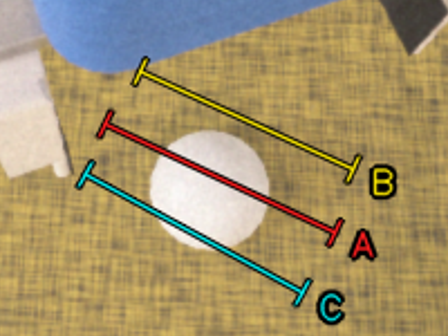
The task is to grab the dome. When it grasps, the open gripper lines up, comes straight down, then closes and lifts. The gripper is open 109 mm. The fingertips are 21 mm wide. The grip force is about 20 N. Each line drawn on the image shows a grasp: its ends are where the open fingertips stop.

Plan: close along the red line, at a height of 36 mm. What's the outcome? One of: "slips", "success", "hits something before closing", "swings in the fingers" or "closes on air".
closes on air
